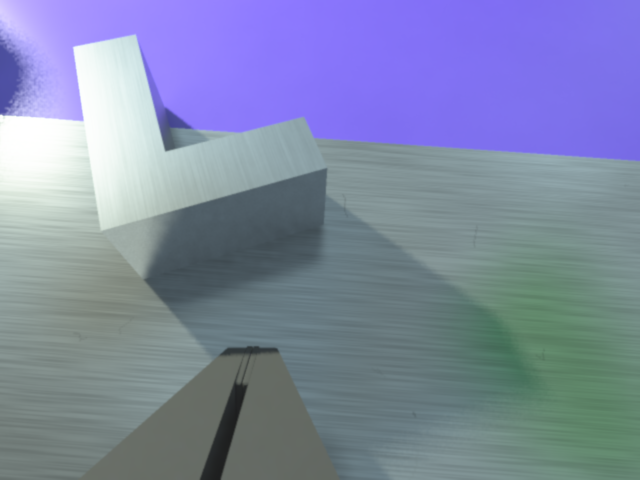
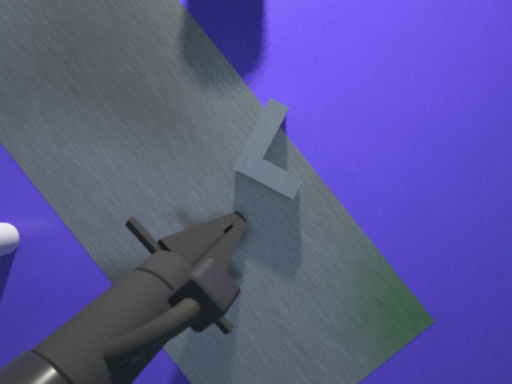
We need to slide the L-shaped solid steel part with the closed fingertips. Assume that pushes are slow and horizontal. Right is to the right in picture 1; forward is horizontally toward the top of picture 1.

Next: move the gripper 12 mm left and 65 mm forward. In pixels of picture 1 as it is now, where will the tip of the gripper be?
(232, 190)

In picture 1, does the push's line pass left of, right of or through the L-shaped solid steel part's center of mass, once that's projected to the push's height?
Right of it

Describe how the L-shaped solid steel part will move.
It slides, and turns counterclockwise by about 15° (seen from above).
